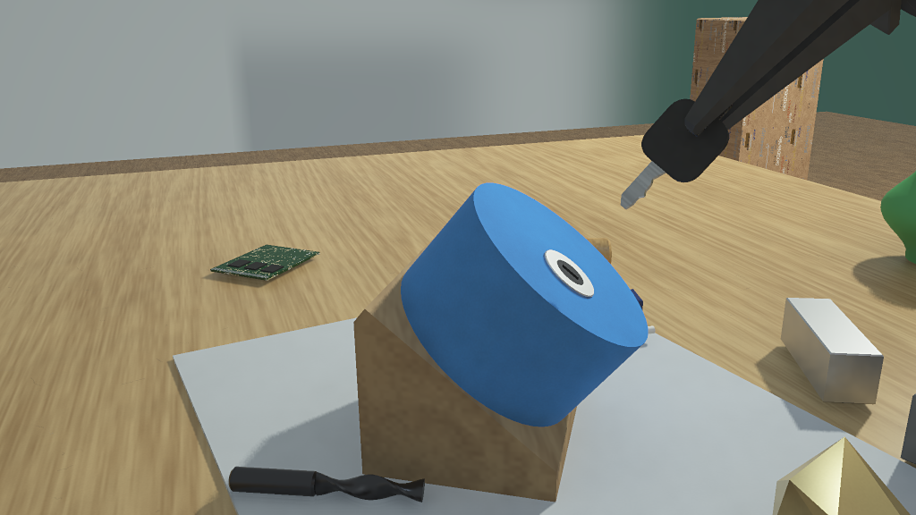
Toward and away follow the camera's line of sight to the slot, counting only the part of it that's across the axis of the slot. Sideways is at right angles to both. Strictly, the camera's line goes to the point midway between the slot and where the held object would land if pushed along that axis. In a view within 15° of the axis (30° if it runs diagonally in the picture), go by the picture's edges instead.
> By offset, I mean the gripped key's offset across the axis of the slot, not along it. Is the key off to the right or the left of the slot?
It's off to the left.
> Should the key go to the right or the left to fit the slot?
It should go to the right.
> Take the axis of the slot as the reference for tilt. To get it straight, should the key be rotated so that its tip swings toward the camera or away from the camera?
Away from the camera
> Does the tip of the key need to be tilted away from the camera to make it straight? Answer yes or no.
yes
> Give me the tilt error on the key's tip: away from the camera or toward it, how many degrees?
Toward the camera, 10.4°
